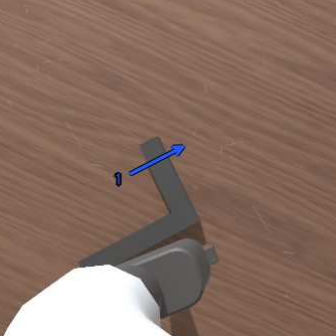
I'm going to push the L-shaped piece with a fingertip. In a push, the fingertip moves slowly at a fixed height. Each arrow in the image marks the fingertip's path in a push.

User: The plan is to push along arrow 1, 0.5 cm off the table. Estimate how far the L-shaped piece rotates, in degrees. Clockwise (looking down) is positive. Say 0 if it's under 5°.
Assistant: 28

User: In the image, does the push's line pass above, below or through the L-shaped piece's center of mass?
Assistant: Above it

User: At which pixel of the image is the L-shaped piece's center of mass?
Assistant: (150, 214)

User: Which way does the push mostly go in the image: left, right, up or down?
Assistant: right

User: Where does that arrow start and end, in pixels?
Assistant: From (130, 173) to (182, 146)
